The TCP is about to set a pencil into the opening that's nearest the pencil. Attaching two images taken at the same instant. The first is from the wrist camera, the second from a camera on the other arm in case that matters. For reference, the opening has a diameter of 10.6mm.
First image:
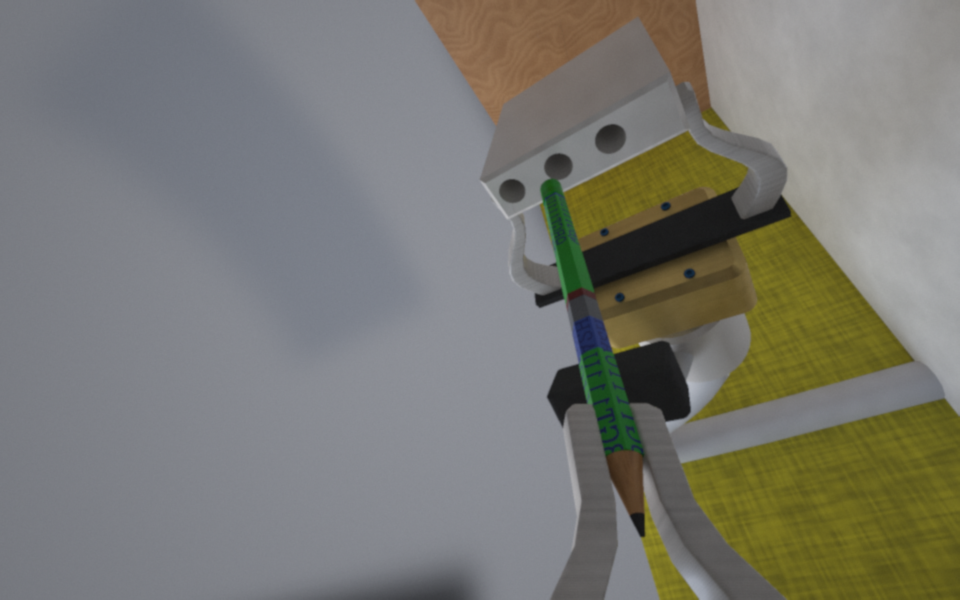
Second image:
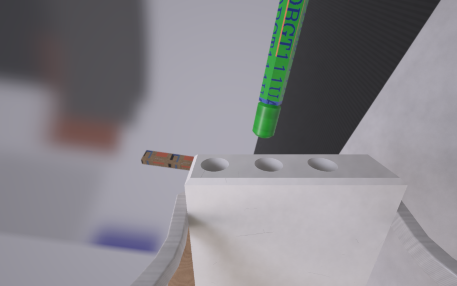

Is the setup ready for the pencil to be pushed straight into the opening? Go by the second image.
Not yet. Tilt the pencil's tail end 9° to the left, pivoting on its leading end. Move the pencil 3.0 mm to the right and 1.1 mm away from the viewer. Then guide it straight in.
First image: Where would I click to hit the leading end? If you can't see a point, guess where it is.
[550, 187]
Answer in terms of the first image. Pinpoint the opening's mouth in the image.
[558, 166]
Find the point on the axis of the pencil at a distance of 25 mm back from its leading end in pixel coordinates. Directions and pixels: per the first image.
[559, 223]
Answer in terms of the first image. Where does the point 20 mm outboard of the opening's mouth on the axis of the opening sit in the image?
[557, 193]
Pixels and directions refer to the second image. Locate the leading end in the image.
[262, 134]
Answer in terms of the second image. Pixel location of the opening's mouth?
[268, 164]
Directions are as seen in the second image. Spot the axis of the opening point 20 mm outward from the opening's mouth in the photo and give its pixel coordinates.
[273, 111]
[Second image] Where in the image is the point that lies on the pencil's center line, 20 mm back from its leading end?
[276, 75]
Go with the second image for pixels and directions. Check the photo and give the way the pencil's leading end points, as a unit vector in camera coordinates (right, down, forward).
[-0.15, 0.89, 0.42]
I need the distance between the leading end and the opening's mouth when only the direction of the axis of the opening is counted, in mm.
12.0
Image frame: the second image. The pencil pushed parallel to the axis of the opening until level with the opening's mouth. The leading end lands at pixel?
[260, 164]
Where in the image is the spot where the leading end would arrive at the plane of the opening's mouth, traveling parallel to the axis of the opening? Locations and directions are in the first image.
[551, 171]
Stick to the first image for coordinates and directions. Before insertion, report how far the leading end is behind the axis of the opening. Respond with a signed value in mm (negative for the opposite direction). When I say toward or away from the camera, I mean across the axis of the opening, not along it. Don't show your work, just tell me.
2.0
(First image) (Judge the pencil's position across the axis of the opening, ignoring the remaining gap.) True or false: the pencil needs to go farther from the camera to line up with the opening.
False
